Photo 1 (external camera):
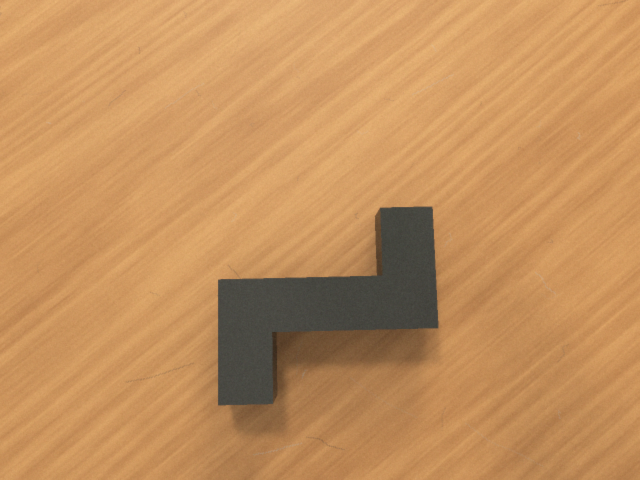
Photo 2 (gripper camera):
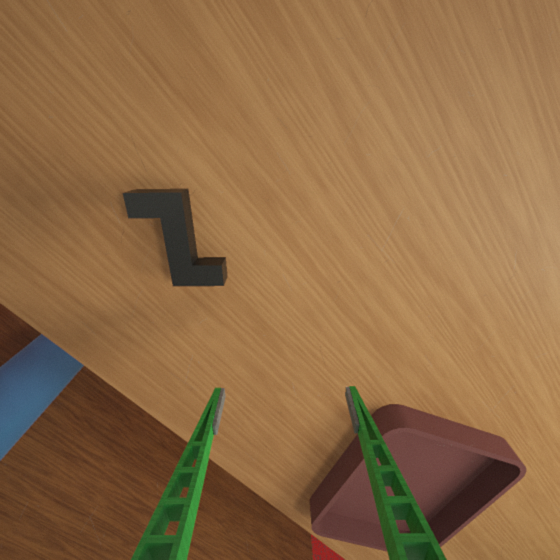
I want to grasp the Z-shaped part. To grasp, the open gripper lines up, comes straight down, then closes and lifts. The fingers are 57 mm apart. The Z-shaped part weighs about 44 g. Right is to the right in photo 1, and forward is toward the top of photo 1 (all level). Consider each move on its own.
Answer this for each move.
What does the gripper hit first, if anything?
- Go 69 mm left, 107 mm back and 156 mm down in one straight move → The Z-shaped part
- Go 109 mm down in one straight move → Nothing
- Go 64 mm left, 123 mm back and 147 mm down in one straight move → The Z-shaped part
